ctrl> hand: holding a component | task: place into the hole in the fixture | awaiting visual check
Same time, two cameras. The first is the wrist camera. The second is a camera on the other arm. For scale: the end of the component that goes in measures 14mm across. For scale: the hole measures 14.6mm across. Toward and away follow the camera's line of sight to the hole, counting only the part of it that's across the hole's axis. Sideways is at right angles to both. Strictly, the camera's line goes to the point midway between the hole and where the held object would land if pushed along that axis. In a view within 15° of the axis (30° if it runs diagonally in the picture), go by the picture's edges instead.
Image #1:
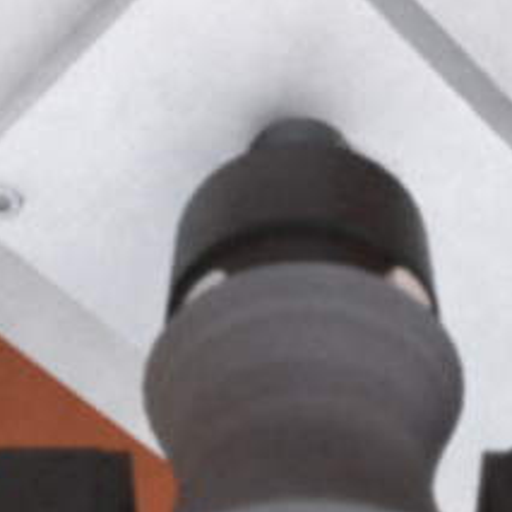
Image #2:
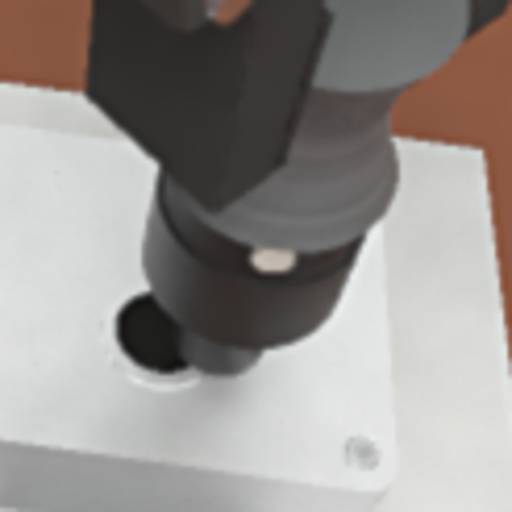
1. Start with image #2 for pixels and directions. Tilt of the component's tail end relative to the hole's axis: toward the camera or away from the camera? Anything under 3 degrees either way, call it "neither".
neither
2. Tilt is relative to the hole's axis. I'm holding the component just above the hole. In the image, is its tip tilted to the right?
Yes
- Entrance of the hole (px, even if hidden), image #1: [335, 202]
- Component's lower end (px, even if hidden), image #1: [300, 164]
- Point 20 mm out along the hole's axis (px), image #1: [338, 284]
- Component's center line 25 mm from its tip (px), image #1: [301, 276]
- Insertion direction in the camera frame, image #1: [0.01, -0.56, 0.83]
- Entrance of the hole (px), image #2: [161, 331]
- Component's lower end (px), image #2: [217, 338]
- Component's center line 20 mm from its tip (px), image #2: [241, 264]
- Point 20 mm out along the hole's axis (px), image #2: [184, 260]
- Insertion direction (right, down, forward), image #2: [-0.08, 0.63, 0.77]
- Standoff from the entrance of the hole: 0.003 m
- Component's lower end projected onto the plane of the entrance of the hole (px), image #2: [213, 348]
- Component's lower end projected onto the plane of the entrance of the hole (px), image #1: [300, 153]
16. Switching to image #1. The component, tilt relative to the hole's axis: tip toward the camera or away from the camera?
Toward
